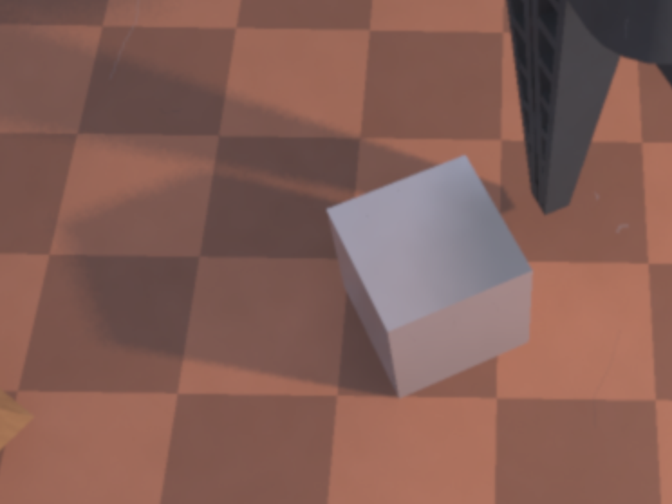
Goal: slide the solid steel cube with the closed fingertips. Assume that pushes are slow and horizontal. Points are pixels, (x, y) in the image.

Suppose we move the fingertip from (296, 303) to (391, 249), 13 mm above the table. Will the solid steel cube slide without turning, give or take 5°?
No

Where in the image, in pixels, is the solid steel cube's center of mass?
(431, 278)
